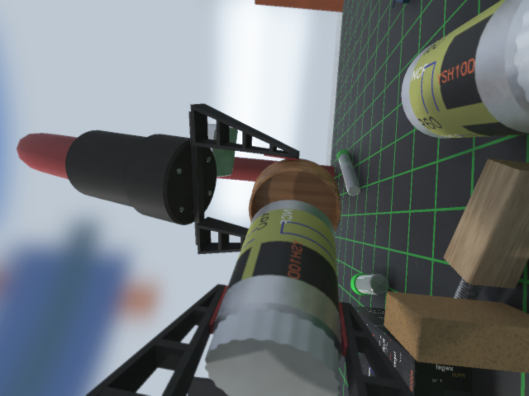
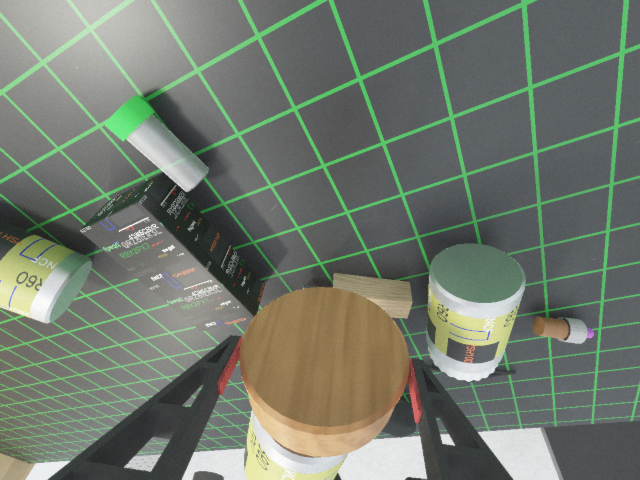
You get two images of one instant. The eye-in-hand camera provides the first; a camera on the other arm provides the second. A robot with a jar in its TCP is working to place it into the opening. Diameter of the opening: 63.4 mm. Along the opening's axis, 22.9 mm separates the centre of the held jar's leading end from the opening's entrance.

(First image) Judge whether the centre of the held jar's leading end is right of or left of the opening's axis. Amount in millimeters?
0.4 mm left
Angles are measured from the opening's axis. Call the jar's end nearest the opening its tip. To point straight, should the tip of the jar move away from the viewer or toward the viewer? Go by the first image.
away
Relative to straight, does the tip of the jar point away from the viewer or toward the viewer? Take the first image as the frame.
toward
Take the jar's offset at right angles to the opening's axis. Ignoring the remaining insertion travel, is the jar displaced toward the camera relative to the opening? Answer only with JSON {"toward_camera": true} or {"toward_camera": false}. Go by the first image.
{"toward_camera": false}
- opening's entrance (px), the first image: (293, 212)
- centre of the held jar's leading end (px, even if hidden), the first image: (291, 234)
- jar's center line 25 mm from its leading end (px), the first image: (287, 260)
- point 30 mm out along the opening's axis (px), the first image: (292, 232)
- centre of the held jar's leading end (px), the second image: (310, 400)
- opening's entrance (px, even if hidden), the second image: (322, 375)
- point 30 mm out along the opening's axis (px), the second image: (319, 408)
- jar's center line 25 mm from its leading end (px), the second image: (301, 424)
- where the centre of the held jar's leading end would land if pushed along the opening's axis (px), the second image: (311, 375)
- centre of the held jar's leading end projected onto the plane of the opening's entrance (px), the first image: (292, 218)
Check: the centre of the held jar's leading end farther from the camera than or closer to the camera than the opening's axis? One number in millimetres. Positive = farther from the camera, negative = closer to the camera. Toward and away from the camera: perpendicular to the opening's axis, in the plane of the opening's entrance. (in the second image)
+0.1
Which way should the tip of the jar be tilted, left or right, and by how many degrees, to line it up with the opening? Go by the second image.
Left, 9.5 degrees
